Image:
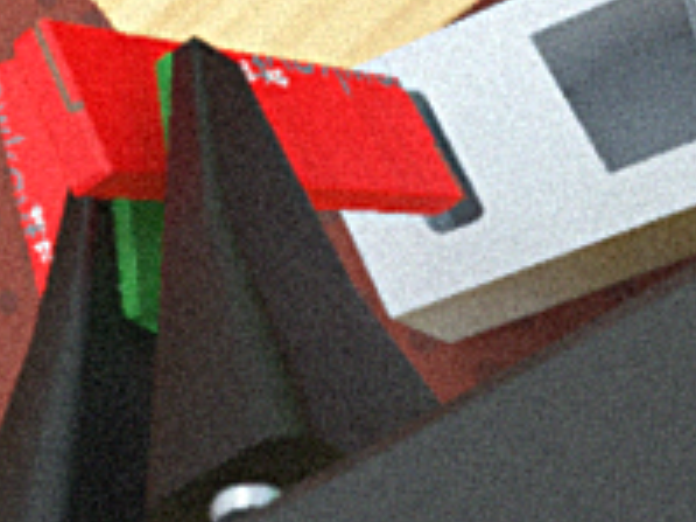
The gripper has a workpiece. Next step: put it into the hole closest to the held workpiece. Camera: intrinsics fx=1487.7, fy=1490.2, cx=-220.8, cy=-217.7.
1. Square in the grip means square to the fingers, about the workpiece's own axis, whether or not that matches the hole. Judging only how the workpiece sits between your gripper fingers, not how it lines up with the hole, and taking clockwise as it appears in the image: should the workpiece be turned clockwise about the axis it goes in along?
No
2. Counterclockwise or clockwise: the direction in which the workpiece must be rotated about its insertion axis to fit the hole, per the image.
clockwise
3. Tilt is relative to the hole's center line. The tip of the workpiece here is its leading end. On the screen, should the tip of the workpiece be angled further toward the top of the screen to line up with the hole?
No
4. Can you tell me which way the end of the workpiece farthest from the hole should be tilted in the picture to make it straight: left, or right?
Right
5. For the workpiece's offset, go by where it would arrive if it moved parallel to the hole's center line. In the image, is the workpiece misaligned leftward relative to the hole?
No
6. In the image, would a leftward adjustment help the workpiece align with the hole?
Yes
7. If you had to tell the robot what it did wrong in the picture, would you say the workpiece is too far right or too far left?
I'd say it's too far right.
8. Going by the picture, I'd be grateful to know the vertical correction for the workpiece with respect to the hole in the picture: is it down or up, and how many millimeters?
Up, 3 mm
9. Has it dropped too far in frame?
Yes
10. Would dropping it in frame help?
No
